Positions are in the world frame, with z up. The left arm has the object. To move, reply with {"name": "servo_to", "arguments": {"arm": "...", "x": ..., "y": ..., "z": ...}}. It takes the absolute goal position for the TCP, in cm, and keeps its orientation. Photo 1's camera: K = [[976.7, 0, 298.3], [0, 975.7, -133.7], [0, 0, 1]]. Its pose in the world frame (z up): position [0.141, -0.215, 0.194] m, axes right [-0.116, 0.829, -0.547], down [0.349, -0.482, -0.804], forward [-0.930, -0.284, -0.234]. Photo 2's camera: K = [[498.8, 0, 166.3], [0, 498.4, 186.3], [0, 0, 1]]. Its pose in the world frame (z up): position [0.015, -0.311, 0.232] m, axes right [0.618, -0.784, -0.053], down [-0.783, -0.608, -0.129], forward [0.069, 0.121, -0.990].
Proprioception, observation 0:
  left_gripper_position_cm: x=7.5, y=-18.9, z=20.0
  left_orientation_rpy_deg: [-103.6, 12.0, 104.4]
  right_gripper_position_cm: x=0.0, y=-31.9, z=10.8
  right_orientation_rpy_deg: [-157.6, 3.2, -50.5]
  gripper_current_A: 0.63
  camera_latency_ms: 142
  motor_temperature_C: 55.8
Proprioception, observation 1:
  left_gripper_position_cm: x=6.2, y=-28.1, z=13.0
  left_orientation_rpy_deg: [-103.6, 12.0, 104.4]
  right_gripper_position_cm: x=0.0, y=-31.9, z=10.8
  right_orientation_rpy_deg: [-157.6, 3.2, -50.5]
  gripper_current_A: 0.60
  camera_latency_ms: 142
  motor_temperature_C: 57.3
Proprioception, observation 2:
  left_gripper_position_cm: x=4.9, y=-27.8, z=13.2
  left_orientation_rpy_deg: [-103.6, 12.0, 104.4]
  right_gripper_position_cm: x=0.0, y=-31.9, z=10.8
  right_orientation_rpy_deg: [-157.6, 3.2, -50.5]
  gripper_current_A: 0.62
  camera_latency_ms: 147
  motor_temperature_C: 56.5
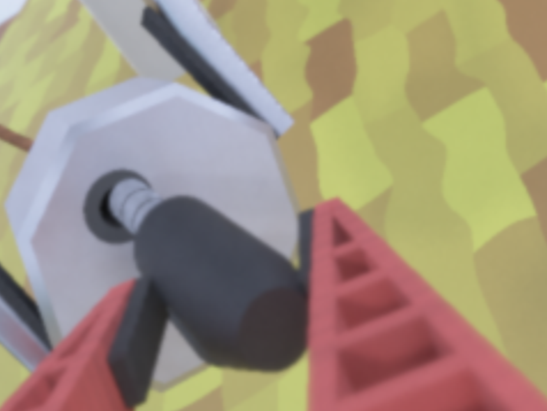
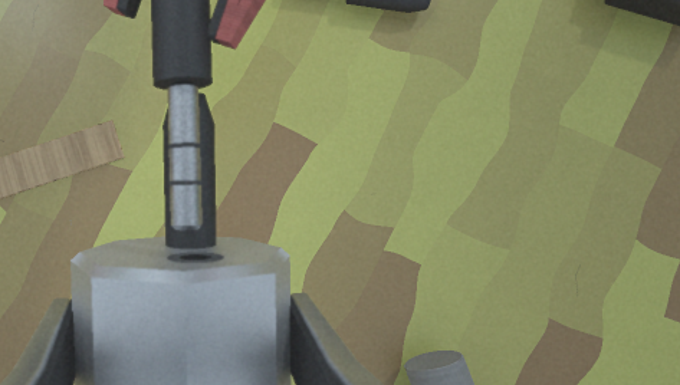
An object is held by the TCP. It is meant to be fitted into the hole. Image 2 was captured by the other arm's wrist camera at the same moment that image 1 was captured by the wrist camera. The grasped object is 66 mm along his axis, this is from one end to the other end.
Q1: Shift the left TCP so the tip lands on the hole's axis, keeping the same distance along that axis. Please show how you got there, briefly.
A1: Now at x=4.9, y=-27.8, z=13.2
Move by x=0.1, y=-0.1, z=-0.1
x: 4.9 + 0.1 = 5.0
y: -27.8 - 0.1 = -27.9
z: 13.2 - 0.1 = 13.1
So: {"name": "servo_to", "arguments": {"arm": "left", "x": 5.0, "y": -27.9, "z": 13.1}}

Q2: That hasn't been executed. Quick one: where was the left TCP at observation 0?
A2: x=7.5, y=-18.9, z=20.0
